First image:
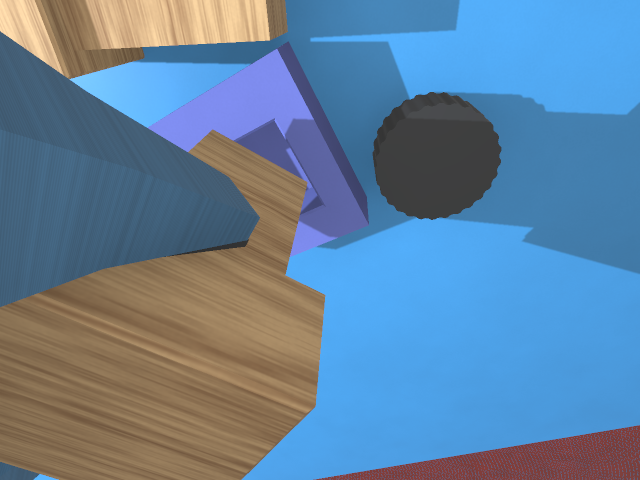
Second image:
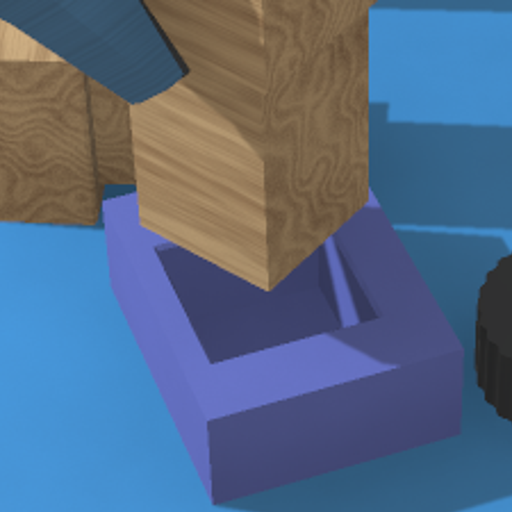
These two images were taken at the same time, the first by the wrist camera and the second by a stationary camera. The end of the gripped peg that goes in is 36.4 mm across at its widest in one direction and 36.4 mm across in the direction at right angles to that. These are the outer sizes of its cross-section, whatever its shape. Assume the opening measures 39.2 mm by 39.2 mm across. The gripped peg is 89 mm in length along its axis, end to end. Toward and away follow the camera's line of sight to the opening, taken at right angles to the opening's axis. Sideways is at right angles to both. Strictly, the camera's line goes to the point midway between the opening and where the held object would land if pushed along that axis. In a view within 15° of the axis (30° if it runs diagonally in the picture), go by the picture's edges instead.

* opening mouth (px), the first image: (258, 186)
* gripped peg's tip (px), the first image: (241, 197)
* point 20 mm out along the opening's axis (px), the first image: (247, 208)
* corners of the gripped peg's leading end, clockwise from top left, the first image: (212, 129), (307, 182), (264, 253), (179, 210)
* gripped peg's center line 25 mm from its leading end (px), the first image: (221, 232)
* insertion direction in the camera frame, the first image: [0.07, -0.54, 0.84]
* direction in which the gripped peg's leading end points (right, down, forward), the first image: [0.07, -0.54, 0.84]
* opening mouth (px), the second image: (266, 281)
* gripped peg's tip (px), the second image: (254, 213)
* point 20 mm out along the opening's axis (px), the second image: (264, 215)
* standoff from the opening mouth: 17.3 mm
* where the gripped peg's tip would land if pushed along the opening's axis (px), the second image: (257, 269)
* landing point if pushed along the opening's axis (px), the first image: (251, 178)

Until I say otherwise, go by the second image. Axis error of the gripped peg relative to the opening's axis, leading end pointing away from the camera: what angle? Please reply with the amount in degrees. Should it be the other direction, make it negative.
0.0

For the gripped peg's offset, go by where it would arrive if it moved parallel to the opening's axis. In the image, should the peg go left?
No

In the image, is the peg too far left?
Yes

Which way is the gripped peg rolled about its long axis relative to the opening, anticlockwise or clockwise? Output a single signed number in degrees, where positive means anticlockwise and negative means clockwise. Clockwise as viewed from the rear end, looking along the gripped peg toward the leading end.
+32.2

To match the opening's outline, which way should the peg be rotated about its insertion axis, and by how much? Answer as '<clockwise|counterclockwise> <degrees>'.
clockwise 32.2

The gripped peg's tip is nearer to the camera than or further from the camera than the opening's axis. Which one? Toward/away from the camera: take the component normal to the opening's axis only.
further

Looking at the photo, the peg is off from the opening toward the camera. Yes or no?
No

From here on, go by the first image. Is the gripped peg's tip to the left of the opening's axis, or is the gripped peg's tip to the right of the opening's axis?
left

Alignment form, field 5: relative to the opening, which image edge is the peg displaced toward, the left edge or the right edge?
Left edge
